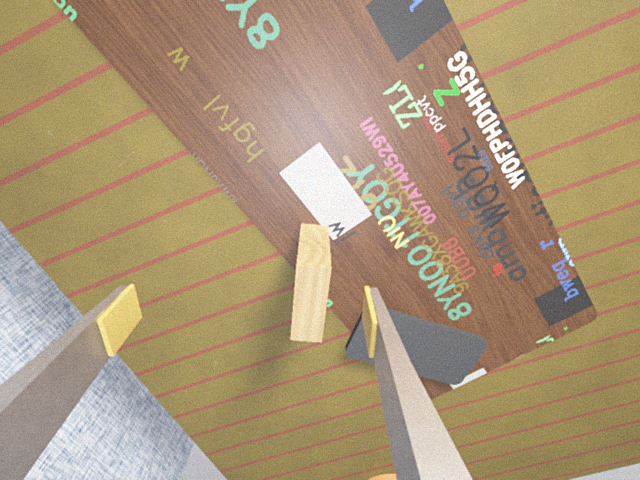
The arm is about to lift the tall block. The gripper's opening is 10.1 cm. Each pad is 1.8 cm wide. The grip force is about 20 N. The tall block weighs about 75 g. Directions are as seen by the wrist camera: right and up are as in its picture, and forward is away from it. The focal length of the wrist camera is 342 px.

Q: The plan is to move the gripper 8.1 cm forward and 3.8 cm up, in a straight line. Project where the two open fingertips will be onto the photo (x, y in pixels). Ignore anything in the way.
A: [200, 224] and [347, 226]

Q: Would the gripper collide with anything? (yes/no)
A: no

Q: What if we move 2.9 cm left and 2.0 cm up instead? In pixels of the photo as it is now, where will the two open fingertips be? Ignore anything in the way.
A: [73, 256] and [298, 257]

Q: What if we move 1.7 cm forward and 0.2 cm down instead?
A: [157, 298] and [358, 299]

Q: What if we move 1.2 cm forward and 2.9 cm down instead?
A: [151, 356] and [359, 357]

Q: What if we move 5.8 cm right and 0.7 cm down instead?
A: [267, 315] and [491, 317]

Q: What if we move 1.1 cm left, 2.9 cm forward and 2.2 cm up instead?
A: [147, 249] and [336, 250]

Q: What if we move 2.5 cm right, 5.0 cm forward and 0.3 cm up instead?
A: [225, 280] and [394, 281]

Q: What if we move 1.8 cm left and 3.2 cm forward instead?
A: [137, 290] and [323, 291]

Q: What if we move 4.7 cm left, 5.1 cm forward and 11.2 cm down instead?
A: [104, 473] and [273, 473]
